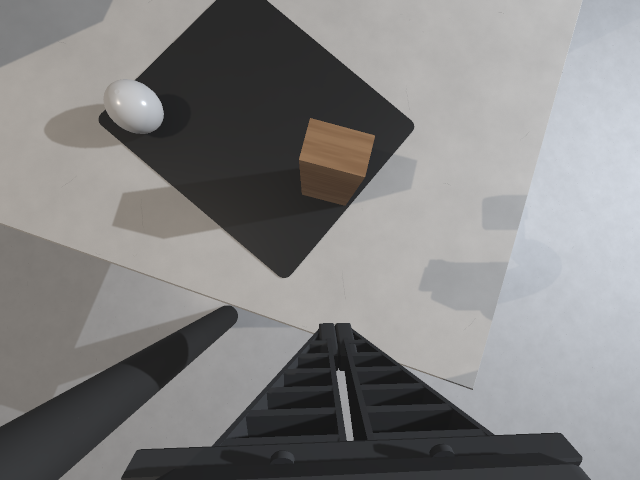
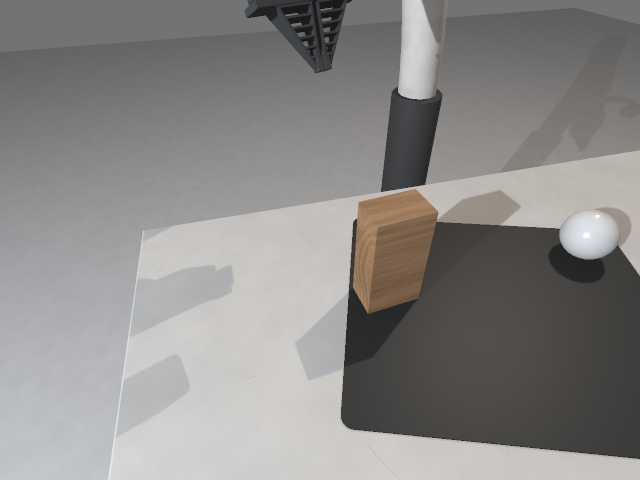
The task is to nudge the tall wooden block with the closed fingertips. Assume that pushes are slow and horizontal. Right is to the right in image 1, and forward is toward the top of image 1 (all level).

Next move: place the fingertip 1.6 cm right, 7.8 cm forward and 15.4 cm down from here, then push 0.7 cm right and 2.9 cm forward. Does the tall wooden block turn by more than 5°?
Yes
